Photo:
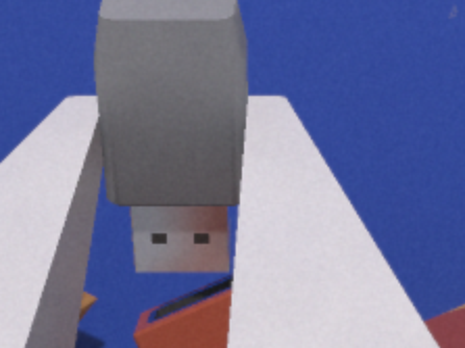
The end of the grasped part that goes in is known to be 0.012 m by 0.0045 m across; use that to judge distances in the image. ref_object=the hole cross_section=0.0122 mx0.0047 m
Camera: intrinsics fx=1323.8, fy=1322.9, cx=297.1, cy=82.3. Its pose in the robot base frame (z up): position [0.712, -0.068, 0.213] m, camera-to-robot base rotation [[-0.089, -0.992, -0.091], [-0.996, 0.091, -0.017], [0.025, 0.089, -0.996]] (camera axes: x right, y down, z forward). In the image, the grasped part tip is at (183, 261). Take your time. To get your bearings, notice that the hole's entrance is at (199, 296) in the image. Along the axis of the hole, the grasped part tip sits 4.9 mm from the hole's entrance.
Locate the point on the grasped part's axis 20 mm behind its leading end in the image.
(176, 134)

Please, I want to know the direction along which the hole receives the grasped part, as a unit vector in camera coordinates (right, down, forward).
[0.40, 0.91, 0.09]

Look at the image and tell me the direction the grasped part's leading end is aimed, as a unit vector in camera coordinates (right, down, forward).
[0.00, 0.84, 0.54]

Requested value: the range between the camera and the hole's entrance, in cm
17.3 cm

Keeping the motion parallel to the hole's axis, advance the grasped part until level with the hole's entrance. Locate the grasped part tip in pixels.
(199, 296)

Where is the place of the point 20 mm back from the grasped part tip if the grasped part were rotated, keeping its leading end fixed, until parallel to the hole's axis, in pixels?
(120, 120)

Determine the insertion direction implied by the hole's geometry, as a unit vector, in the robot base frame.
[-0.95, -0.31, 0.00]

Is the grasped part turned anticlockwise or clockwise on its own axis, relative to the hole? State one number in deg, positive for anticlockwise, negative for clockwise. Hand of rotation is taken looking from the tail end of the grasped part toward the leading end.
-7

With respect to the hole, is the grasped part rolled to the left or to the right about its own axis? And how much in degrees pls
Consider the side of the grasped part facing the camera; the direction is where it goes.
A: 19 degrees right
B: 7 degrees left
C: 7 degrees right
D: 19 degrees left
B

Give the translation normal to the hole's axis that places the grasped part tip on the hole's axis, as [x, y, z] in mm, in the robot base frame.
[0.0, 0.0, 0.0]

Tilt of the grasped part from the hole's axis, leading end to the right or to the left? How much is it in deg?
16 degrees left

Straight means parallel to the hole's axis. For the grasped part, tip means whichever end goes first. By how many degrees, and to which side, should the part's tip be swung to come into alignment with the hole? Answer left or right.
16 degrees, right

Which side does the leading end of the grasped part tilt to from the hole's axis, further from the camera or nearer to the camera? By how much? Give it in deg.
32 degrees further

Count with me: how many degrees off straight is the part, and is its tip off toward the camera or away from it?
32 degrees, away from the camera.
